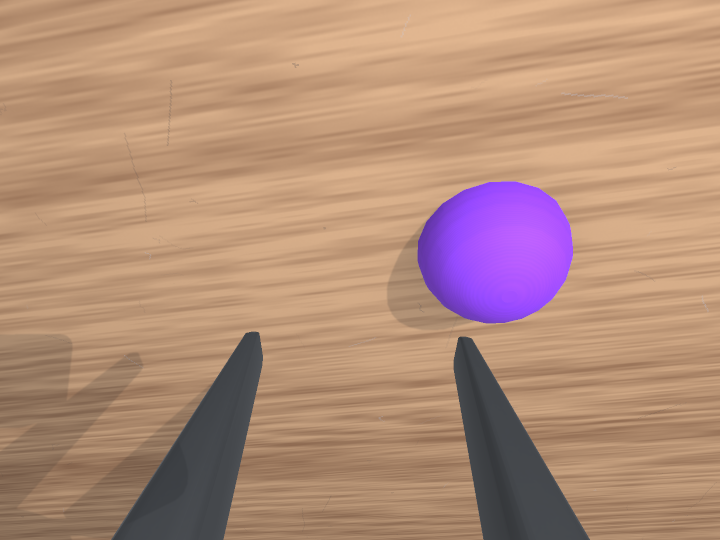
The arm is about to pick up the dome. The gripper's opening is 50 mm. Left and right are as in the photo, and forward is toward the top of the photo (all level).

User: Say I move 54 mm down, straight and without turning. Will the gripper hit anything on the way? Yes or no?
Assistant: No
